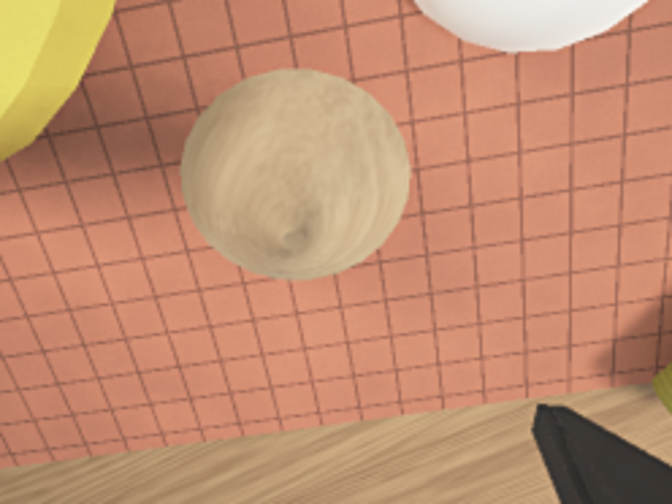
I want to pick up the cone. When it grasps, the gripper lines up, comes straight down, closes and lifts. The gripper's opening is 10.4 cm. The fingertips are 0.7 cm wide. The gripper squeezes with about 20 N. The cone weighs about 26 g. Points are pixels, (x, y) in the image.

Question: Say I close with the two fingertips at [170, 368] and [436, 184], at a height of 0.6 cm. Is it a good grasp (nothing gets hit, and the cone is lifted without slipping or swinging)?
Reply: No
